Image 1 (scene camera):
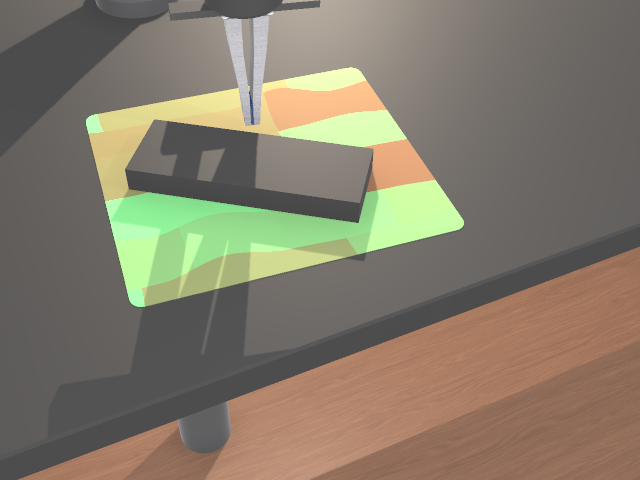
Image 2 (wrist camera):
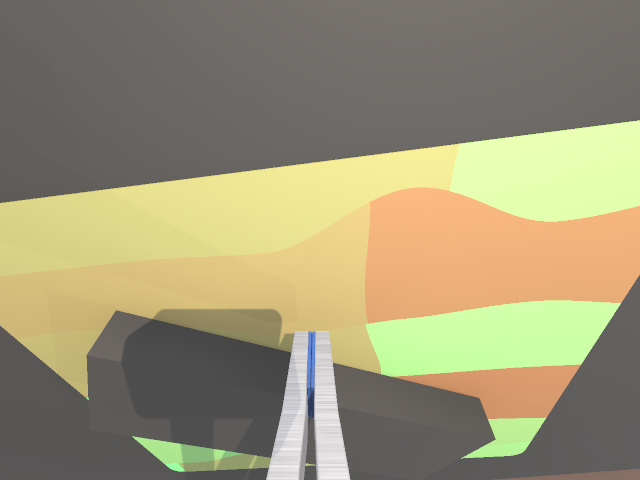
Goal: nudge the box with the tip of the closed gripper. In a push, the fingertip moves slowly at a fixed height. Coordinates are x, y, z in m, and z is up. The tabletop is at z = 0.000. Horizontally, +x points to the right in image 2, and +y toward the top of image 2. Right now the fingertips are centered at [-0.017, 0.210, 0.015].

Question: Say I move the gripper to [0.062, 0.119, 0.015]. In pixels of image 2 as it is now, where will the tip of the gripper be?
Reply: [455, 444]

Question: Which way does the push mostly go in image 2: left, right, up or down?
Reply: right

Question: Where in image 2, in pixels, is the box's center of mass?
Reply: [298, 412]

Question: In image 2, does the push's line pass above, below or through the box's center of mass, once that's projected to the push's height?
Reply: Above it

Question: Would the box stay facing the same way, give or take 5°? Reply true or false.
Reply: false
